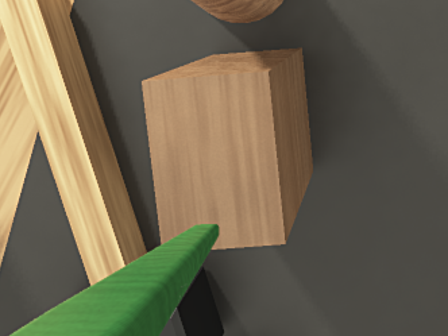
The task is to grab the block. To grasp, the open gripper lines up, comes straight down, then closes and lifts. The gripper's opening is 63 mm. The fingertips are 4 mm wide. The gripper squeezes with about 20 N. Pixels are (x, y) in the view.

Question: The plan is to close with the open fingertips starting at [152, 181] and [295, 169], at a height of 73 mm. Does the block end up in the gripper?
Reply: Yes
